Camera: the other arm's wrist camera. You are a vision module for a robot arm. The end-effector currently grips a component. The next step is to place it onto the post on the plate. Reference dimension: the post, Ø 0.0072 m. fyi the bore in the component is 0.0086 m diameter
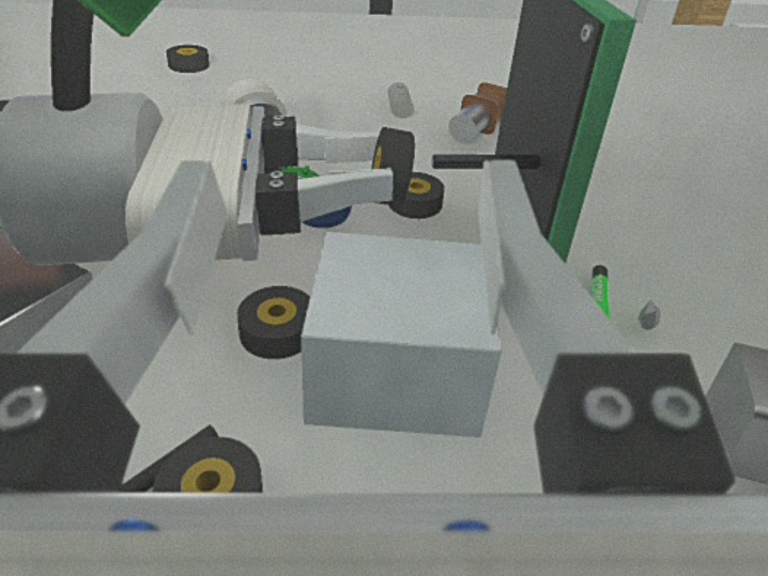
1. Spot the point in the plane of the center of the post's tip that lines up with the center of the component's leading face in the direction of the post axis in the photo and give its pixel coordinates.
[430, 169]
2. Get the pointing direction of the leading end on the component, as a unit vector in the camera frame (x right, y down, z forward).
[0.97, 0.15, 0.20]
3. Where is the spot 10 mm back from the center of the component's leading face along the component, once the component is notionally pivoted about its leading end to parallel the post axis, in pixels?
[385, 169]
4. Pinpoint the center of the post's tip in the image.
[432, 161]
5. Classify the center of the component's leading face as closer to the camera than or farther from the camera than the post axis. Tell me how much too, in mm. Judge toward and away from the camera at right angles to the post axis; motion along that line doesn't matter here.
Unclear from this view: probably between 0 mm and 15 mm farther. A closer look or another angle would help.
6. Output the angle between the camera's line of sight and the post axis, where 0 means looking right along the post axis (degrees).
78.1 degrees
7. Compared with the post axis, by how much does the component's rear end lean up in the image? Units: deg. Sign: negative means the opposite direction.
+9.6
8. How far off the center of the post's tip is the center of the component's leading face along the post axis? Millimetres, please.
12 mm
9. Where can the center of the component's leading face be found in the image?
[405, 169]
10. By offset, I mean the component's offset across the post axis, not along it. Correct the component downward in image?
No
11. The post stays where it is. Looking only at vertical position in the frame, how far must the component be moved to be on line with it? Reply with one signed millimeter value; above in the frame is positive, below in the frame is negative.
+4 mm
